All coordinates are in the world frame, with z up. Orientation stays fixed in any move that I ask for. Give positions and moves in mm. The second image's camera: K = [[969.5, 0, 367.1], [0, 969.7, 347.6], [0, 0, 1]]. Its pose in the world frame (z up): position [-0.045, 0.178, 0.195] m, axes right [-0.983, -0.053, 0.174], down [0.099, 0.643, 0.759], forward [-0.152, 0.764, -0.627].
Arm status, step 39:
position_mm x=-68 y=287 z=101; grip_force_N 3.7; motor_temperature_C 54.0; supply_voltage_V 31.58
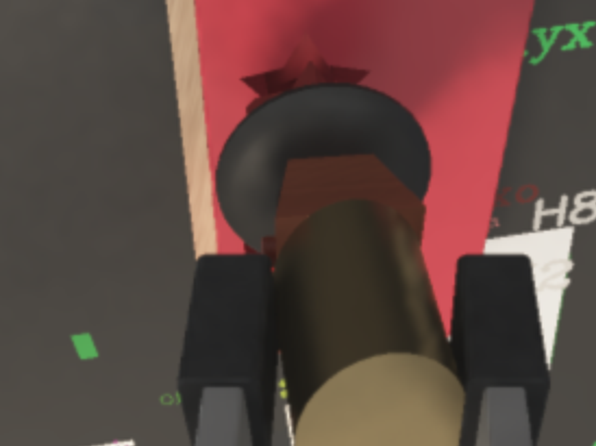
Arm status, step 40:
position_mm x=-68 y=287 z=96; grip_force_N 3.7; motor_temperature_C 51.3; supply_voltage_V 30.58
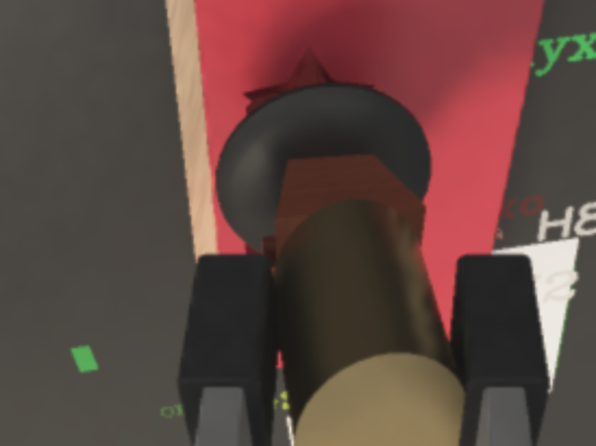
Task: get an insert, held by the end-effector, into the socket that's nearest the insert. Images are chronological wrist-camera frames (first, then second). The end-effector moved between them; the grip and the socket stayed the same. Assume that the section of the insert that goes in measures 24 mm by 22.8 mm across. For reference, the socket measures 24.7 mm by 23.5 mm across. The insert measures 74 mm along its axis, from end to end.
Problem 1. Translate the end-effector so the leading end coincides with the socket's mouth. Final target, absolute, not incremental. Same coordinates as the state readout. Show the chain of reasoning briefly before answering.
Now at x=-68 y=287 z=96
Move by x=0 y=0 z=-1
x: -68 + 0 = -68
y: 287 + 0 = 287
z: 96 - 1 = 95
So: x=-68 y=287 z=95
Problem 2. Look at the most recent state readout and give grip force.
3.7 N
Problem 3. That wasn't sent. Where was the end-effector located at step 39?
x=-68 y=287 z=101
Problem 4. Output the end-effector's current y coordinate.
287 mm
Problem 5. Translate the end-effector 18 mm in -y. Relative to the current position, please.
x=0 y=-18 z=0
